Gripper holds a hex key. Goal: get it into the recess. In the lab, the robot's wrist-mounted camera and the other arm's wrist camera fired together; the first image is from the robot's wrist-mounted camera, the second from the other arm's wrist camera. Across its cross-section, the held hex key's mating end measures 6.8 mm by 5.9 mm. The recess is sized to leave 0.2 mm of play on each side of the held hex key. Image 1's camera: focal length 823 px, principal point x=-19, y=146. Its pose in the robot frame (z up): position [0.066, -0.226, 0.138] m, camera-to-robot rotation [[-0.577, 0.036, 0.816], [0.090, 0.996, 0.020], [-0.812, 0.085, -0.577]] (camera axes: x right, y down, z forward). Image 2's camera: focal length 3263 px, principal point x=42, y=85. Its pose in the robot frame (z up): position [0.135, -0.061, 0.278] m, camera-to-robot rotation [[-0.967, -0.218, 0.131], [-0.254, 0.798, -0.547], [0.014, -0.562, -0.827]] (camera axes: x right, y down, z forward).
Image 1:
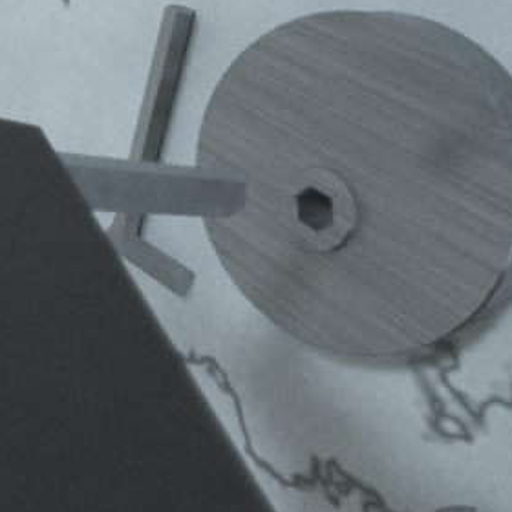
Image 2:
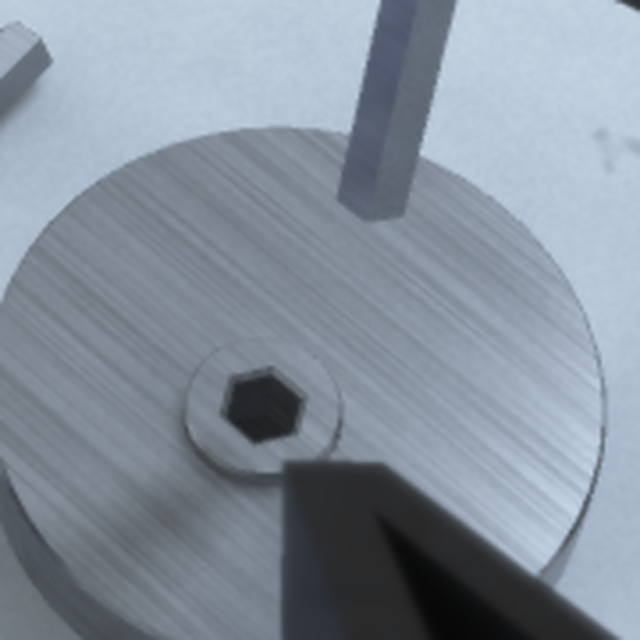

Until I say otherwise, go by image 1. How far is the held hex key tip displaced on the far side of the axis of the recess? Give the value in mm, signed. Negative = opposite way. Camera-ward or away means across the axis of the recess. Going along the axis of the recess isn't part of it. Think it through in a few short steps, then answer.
Image 1: leading end at x=230, y=194, recess at x=312, y=210
Image 2: leading end at x=372, y=197, recess at x=263, y=405
Let g be the gap along the axis, d the offset away from image 1's camera, and s the offset downward in image 1
s ≈ -5.0 mm
In image 1 it looks 10.0 mm out along the axis: 0.56 g + 0.83 d + 0.02 s = 10.0
In image 2 it looks 6.6 mm across the axis (right is positive): -0.99 d + 0.1 s = 6.6
Solving: g = 28.7 mm, d = -7.2 mm
=> -7.2
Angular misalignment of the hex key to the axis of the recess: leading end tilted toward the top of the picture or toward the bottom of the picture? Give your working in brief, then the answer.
Leading end at x=230, y=194
20 mm back along its center line: x=134, y=186
If it were straight, that would be at x=131, y=212
The difference has a component of 25.1 px toward the top of the picture
At about 7.79 px/mm, that's 25.1 / 7.79 = 3.2 mm
Its rear end leans asin(3.2 / 20) = 9° that way, so its leading end points toward the bottom of the picture
=> down
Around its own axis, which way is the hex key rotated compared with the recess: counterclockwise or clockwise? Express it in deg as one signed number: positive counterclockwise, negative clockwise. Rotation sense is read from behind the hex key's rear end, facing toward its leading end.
-1
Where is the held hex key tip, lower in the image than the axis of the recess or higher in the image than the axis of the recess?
higher
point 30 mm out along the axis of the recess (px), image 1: x=195, y=236
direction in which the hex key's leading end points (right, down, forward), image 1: [0.80, 0.09, 0.59]
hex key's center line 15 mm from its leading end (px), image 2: x=400, y=77
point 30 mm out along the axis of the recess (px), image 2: x=288, y=235
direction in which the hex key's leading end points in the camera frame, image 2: [-0.08, 0.68, 0.73]
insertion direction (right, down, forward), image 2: [-0.01, 0.56, 0.83]
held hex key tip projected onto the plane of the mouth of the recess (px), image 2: x=342, y=363
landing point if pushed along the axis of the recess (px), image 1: x=343, y=173
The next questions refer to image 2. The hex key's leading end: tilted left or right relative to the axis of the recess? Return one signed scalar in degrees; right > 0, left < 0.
-2
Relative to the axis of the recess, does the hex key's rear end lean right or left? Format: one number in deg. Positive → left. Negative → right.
-2
